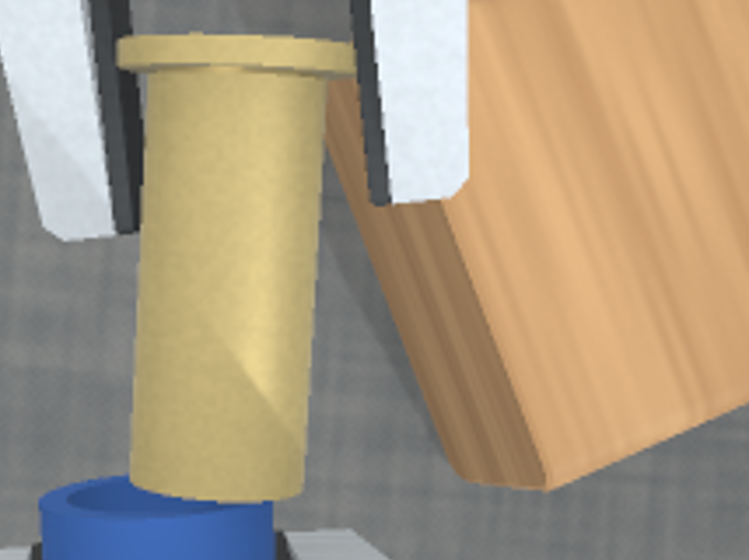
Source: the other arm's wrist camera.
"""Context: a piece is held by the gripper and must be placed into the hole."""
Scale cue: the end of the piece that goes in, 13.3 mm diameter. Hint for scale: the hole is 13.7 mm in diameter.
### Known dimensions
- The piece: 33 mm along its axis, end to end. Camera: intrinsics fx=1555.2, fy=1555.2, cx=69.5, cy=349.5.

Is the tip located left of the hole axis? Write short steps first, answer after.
Tip at (215, 482), hole at (154, 493)
Gap along the axis ≈ 0.9 mm
Pushed straight in, it lands at (216, 494)
Its miss has a component of 61.8 px right
Scale that way ≈ 13.01 px/mm
Offset = 61.8 / 13.01 = 4.8 mm
=> no
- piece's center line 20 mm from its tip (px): (229, 220)
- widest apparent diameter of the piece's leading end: 173 px
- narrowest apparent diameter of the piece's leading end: 35 px
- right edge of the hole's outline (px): (243, 489)
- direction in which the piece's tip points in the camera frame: [-0.04, 0.99, 0.12]
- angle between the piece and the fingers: 9°
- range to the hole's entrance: 12.1 cm
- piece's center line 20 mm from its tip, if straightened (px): (200, 221)
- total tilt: 6°
